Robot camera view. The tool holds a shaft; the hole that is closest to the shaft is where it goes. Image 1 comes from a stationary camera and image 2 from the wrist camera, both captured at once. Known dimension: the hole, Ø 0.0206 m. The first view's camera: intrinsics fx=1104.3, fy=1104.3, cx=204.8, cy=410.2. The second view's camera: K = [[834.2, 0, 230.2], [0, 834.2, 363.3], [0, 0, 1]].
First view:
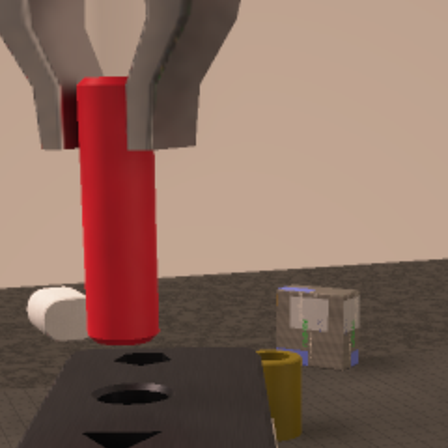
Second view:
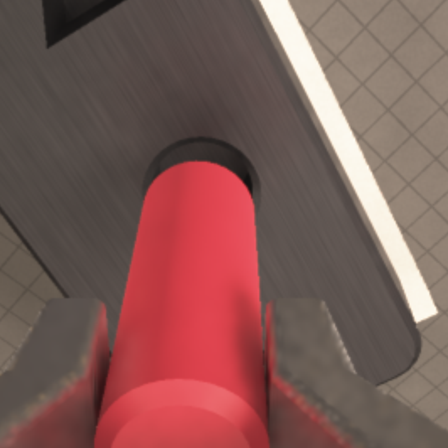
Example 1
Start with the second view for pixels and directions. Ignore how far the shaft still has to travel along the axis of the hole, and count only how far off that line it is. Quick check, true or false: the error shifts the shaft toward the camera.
True

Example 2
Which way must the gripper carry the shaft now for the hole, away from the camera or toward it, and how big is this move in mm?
Away from the camera, 4 mm.

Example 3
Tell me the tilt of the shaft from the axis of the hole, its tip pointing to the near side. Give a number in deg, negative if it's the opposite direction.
0
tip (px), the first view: [123, 339]
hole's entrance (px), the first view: [132, 393]
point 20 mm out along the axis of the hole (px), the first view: [130, 324]
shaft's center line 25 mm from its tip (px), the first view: [120, 249]
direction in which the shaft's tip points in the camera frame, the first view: [0.02, 0.96, 0.27]
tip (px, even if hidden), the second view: [198, 210]
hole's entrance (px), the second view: [201, 195]
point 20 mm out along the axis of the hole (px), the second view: [199, 237]
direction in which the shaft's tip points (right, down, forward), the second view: [0.00, -0.56, 0.83]
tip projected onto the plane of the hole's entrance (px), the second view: [201, 177]
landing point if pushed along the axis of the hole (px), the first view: [125, 396]
